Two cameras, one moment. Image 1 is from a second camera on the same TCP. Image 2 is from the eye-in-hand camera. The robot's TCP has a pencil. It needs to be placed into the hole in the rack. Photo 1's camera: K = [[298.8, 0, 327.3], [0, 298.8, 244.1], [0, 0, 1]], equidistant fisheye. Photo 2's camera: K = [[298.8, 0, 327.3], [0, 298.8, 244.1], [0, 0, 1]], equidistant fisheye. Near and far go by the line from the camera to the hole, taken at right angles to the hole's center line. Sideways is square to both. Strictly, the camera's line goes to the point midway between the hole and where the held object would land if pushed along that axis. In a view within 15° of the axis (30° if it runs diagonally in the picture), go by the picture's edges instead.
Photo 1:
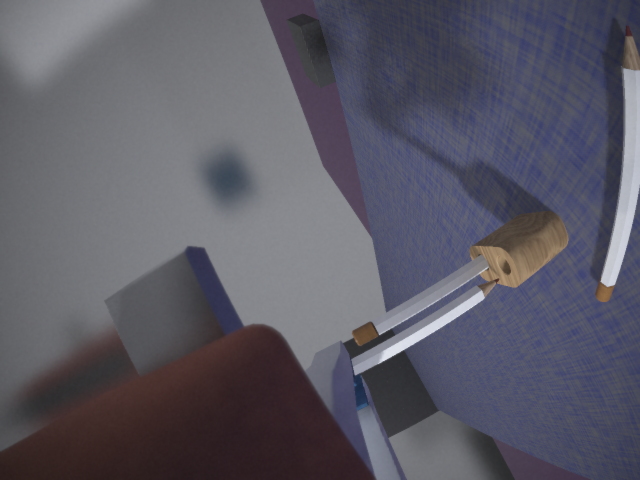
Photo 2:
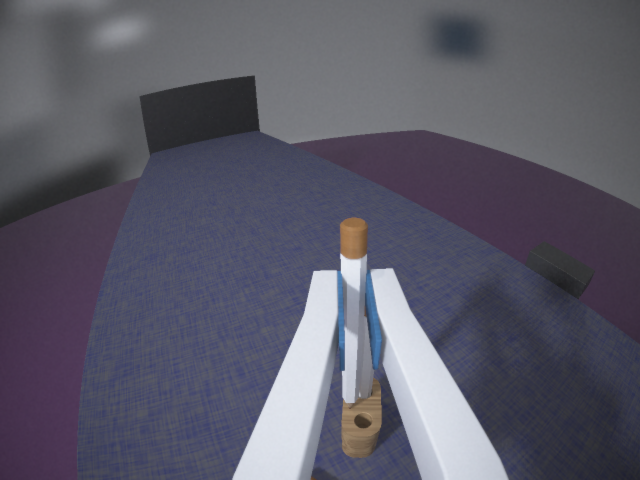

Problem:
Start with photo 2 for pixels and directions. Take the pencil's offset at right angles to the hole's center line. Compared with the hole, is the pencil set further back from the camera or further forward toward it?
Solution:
Further back
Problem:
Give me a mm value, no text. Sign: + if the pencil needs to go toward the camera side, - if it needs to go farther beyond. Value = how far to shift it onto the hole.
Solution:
7.6
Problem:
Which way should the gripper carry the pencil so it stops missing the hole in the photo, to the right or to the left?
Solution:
It should carry it to the right.
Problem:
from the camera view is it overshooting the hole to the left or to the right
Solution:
to the left
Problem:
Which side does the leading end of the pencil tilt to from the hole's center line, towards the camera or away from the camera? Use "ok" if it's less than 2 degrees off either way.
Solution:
ok
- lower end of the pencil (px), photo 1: [499, 278]
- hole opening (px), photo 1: [503, 265]
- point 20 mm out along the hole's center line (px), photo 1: [475, 285]
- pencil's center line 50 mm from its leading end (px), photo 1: [425, 327]
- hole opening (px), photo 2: [363, 420]
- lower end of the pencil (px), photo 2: [350, 408]
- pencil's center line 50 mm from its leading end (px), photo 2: [351, 362]
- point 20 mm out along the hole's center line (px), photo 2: [365, 405]
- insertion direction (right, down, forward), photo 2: [0.04, 0.86, 0.51]
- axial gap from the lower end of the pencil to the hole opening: 1.2 mm
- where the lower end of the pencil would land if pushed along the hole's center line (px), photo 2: [350, 409]
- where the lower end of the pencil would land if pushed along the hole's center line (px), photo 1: [500, 277]
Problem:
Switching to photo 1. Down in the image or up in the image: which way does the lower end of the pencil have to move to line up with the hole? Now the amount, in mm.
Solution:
up, 4.6 mm
